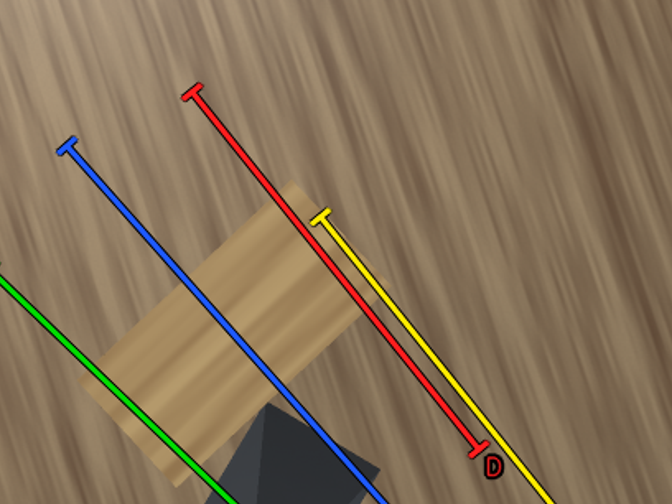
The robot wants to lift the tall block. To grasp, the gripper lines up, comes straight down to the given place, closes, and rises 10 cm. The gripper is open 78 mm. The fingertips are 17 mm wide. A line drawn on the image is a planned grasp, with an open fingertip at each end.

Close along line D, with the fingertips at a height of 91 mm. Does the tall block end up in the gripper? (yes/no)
yes
